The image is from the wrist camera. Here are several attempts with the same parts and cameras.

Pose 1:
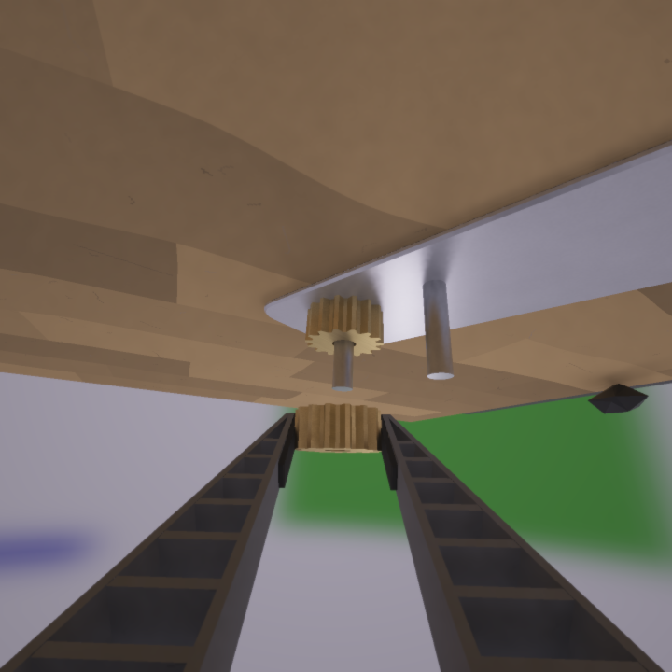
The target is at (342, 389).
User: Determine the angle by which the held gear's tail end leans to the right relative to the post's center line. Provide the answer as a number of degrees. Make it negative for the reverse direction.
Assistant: 2

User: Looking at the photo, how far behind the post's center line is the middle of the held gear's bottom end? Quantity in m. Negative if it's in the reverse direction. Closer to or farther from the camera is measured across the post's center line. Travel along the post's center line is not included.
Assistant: -0.0008

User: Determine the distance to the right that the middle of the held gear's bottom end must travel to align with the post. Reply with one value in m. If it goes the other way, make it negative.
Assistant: 0.0013

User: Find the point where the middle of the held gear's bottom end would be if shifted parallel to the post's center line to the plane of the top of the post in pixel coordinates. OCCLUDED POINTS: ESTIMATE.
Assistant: (339, 388)

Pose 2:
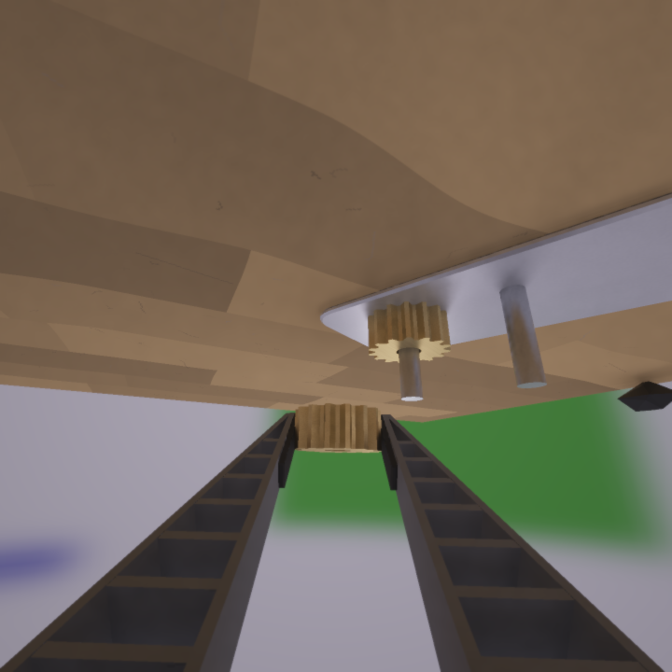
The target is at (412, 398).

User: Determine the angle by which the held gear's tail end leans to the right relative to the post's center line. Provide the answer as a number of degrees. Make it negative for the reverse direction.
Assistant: 0

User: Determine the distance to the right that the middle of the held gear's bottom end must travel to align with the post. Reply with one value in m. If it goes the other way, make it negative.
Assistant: 0.0284

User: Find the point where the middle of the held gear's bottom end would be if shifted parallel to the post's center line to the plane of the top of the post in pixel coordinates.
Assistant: (338, 398)

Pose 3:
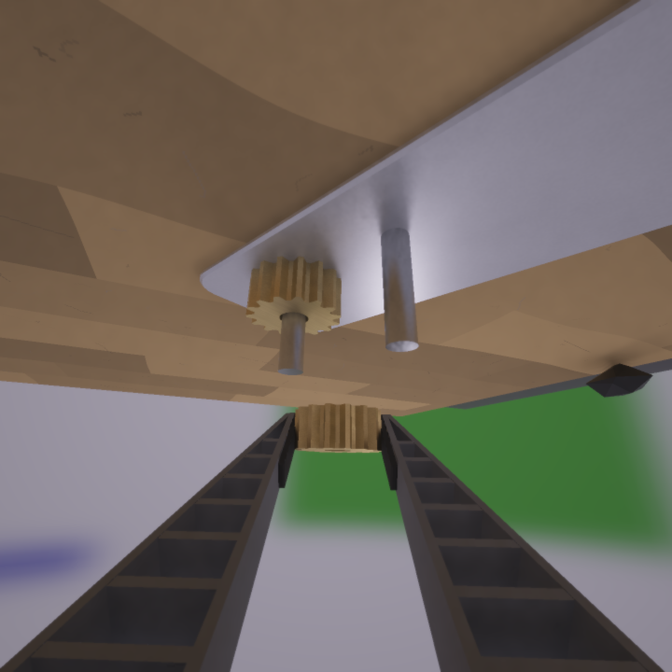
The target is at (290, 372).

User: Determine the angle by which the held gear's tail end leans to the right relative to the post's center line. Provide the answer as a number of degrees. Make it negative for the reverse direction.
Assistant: 0

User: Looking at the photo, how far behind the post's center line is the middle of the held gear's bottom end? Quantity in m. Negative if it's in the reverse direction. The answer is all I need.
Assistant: 0.0252

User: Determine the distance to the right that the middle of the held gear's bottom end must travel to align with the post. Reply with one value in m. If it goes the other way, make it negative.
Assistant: -0.0172

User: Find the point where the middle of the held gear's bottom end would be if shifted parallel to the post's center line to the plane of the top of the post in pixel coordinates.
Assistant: (338, 390)

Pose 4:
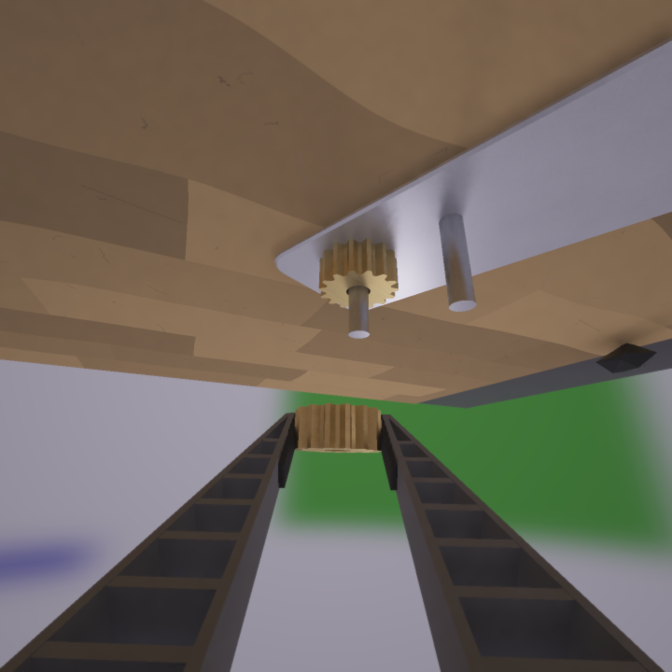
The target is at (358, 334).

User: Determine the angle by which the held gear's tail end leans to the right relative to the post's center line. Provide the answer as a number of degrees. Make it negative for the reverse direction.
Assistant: 0

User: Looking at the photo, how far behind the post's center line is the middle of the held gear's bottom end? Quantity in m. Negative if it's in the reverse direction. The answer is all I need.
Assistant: 0.0090

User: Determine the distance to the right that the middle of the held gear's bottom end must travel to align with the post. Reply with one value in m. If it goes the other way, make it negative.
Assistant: 0.0081

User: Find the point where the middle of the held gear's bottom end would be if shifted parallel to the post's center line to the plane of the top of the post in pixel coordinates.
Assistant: (338, 342)

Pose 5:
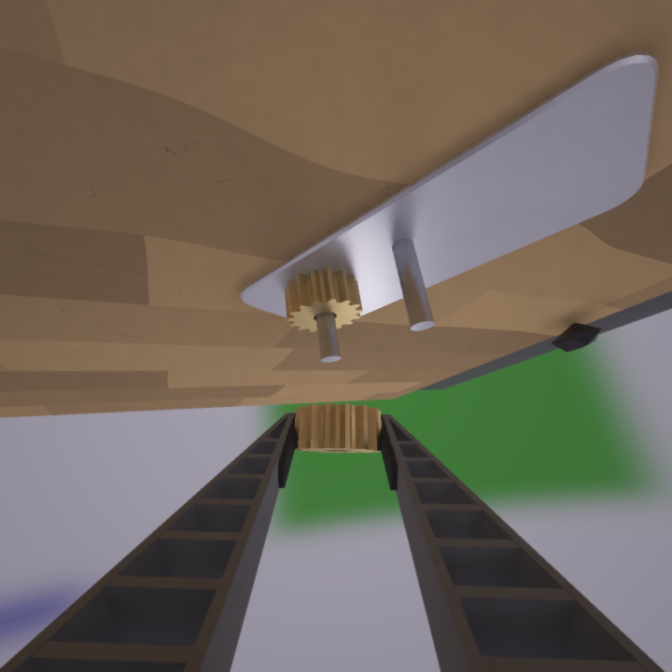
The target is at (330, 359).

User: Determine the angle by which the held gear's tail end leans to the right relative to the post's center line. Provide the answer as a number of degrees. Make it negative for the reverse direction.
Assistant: -9

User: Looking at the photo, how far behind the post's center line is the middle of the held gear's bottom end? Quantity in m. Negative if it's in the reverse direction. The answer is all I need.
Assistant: -0.0001

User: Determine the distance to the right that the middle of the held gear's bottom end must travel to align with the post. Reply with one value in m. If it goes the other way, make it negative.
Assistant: 0.0000

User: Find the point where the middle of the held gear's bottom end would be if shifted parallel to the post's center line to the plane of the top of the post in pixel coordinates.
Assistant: (330, 359)

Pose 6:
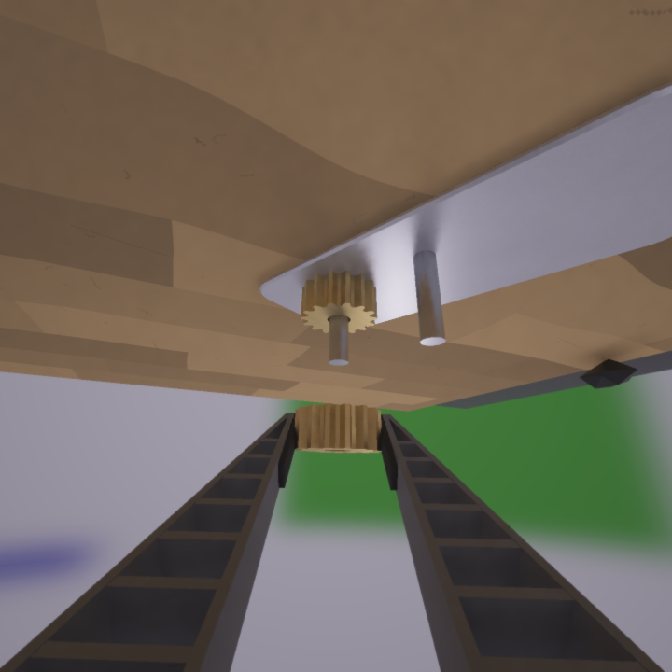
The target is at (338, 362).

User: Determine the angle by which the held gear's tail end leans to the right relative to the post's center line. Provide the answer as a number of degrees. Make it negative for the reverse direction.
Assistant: 0

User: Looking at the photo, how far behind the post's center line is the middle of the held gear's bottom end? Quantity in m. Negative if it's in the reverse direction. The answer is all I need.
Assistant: 0.0000

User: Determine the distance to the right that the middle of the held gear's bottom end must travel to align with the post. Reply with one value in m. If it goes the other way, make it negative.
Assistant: 0.0000

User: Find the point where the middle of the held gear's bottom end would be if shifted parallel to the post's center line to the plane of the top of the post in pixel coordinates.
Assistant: (338, 362)

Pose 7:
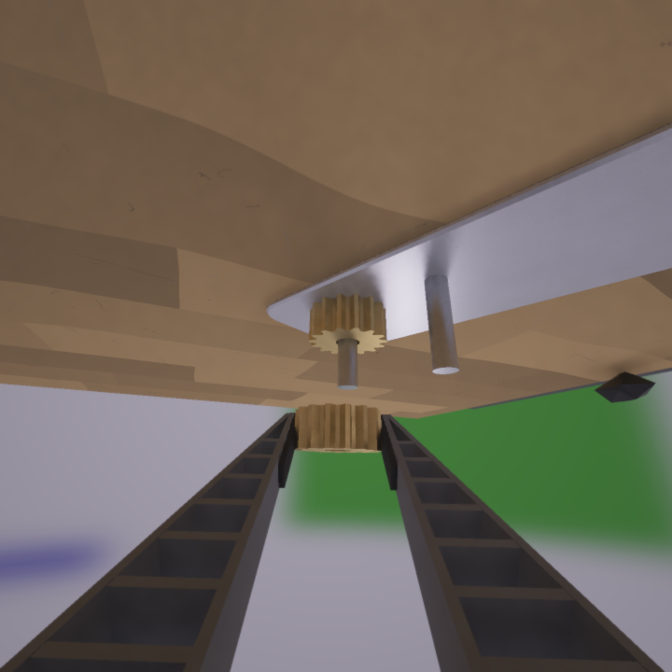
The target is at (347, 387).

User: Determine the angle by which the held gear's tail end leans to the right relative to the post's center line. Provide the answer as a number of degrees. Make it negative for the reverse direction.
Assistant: 0

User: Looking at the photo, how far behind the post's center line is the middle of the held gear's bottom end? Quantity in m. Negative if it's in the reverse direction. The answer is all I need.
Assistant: -0.0007

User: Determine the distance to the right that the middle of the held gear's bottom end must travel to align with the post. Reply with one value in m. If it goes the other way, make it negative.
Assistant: 0.0037

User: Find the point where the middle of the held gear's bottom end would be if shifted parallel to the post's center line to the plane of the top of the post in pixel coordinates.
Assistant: (338, 387)

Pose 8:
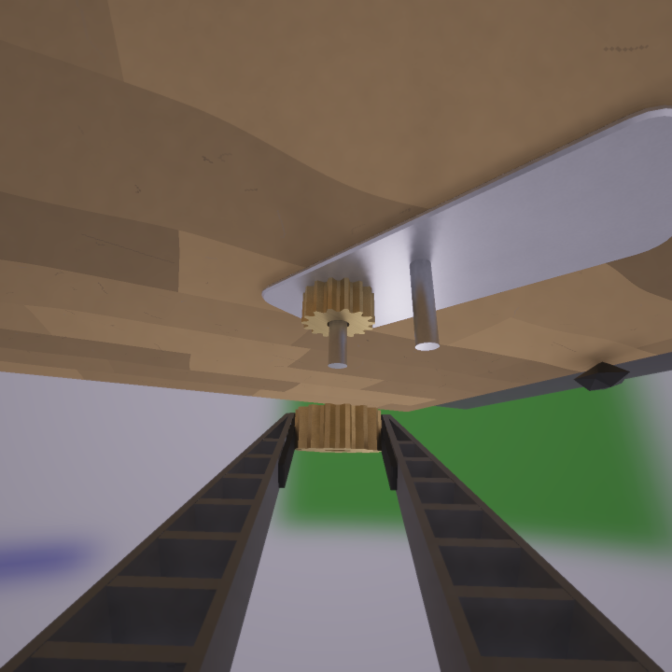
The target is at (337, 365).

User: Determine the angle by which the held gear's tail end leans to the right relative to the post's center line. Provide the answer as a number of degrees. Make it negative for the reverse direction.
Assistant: 0

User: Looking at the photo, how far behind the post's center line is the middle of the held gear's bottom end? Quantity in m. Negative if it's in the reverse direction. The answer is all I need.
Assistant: -0.0059

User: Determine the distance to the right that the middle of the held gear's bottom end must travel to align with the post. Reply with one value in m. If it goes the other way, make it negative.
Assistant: -0.0004

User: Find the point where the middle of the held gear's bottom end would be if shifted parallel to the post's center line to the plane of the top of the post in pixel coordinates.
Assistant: (338, 361)
